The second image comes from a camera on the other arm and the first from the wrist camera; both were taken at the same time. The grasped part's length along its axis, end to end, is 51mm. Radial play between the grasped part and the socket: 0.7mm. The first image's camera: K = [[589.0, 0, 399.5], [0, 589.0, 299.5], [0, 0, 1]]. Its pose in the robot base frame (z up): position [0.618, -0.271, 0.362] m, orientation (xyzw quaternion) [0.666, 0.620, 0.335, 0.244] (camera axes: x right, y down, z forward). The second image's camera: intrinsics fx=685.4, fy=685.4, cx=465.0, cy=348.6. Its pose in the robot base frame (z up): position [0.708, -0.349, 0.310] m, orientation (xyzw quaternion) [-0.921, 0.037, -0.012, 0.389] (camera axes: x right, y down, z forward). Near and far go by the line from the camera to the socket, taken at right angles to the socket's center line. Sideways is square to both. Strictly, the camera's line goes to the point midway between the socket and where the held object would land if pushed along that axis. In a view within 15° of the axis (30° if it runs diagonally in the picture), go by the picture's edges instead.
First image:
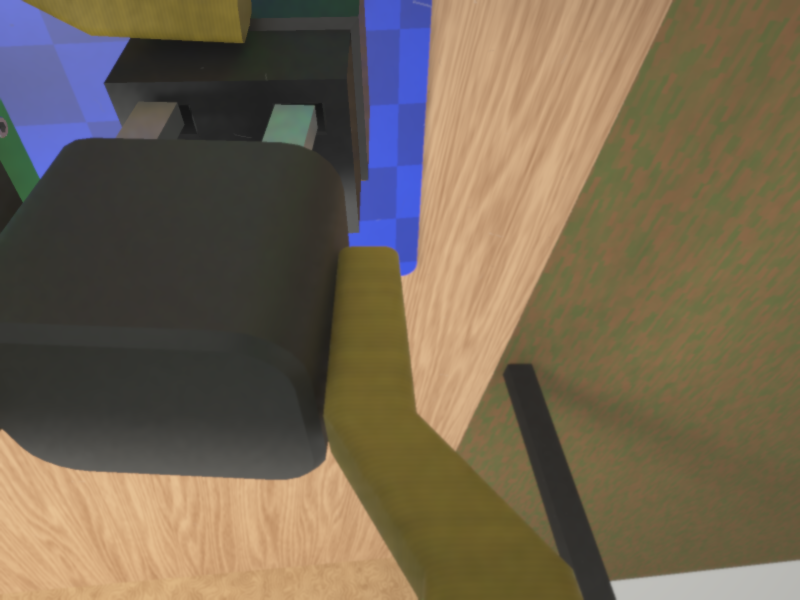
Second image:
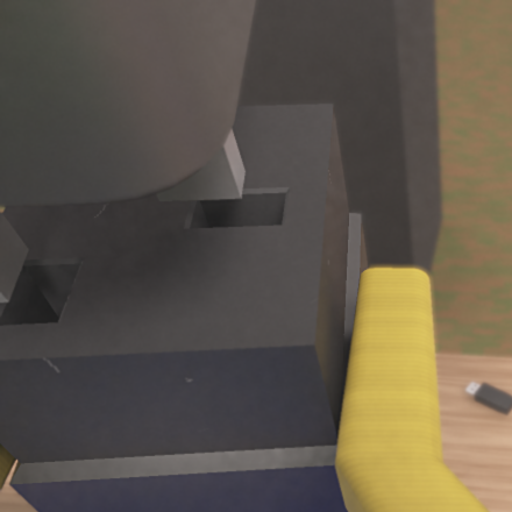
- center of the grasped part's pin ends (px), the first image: (241, 161)
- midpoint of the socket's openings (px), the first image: (246, 167)
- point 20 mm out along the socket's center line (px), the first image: (228, 244)
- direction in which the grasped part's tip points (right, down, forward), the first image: [0.05, -0.76, 0.65]
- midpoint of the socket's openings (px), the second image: (165, 210)
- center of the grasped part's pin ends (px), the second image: (129, 192)
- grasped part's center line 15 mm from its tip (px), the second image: (60, 57)
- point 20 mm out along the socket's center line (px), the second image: (85, 18)
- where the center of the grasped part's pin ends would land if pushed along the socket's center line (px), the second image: (137, 210)
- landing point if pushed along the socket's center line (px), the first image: (243, 153)
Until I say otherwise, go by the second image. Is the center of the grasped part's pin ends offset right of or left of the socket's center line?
left
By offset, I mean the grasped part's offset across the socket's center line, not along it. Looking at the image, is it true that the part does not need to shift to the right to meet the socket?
No
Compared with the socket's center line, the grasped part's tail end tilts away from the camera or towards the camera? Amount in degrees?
towards, 4°
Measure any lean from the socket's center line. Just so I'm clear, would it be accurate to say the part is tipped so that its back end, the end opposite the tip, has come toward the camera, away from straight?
Yes
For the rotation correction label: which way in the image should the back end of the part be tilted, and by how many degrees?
Right, 2°
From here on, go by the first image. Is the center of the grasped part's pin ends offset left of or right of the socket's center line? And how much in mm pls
left, 1.0 mm
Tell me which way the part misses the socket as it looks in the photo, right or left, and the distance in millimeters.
Left, 1.0 millimeters
